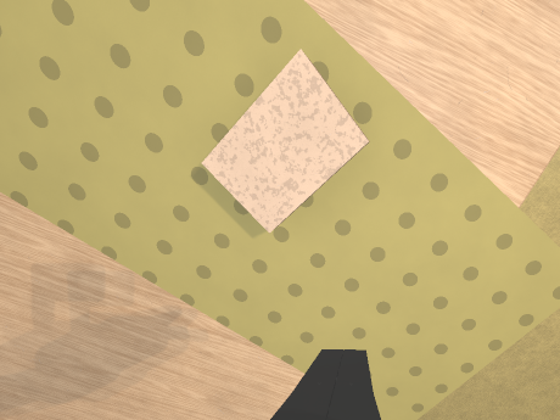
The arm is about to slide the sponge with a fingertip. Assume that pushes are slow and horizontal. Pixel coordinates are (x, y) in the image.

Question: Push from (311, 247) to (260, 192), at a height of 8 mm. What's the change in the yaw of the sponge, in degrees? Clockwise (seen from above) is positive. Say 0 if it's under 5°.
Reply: 27
